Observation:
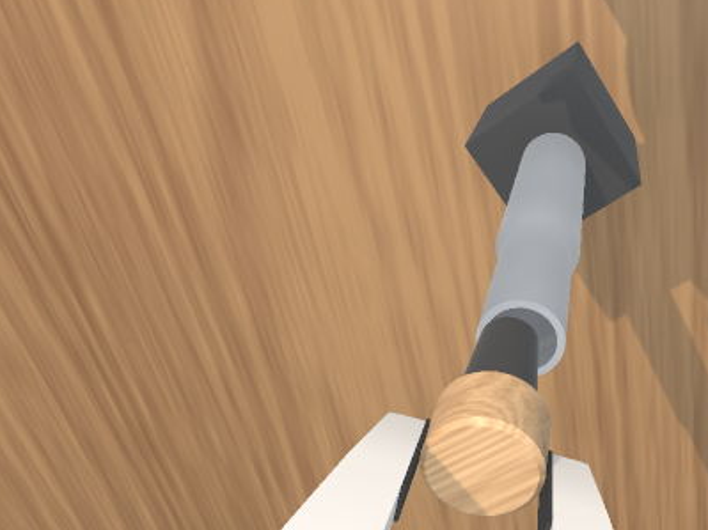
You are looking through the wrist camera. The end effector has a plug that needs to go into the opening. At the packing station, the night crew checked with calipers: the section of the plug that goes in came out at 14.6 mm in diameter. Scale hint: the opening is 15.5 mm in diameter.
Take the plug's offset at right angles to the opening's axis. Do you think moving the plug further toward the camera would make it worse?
Yes
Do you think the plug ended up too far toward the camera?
Yes
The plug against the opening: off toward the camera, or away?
toward the camera
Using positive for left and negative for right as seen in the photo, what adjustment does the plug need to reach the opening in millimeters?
-2 mm
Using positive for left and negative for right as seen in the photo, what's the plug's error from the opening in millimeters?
+2 mm
